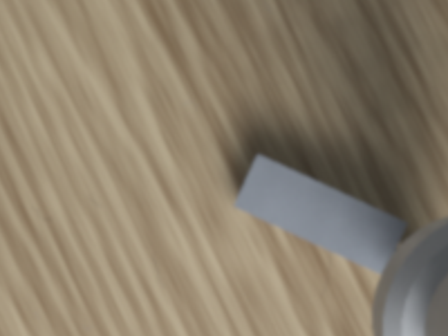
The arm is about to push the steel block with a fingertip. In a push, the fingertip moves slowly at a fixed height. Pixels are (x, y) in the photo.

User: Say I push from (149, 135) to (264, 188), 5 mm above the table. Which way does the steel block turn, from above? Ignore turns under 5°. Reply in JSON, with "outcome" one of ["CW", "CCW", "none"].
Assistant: {"outcome": "none"}
